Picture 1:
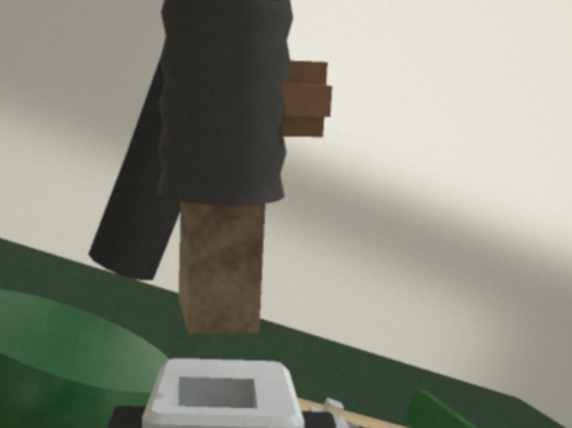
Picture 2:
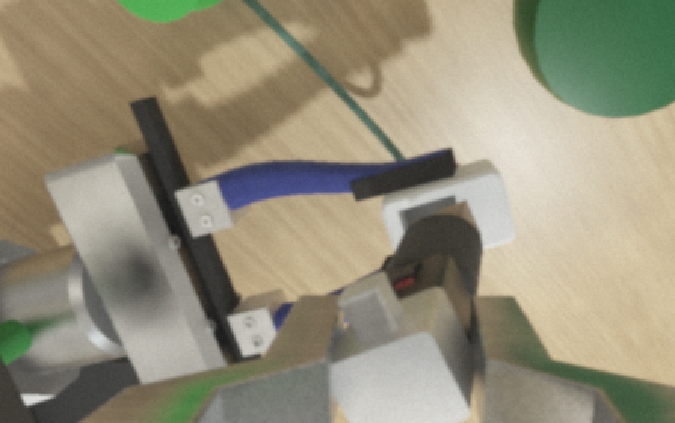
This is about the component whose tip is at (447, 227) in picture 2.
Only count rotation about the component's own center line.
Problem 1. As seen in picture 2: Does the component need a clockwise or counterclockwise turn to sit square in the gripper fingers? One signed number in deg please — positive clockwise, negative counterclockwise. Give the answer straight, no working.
+26
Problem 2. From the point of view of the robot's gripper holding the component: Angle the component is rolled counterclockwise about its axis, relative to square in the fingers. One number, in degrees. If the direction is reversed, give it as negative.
+26
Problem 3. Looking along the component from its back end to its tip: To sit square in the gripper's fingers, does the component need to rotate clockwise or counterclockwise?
clockwise
